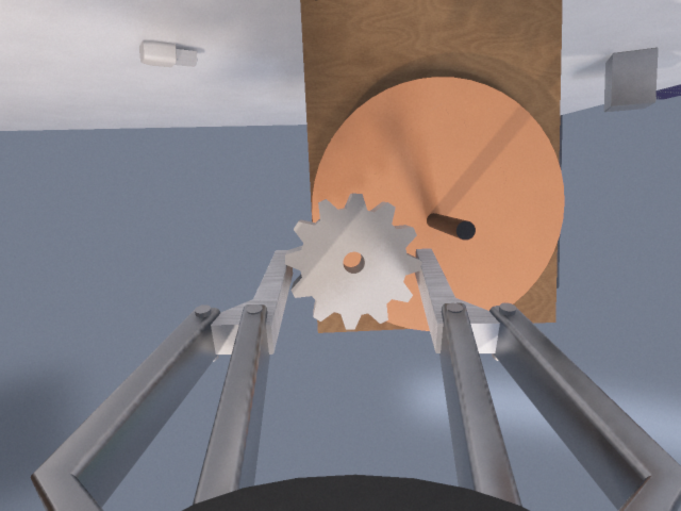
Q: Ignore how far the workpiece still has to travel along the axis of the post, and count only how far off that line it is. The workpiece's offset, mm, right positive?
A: -43.8 mm
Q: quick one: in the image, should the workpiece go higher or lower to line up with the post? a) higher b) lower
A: a
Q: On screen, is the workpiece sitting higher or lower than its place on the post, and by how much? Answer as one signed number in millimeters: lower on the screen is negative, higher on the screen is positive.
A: -10.0 mm
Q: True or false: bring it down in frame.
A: False
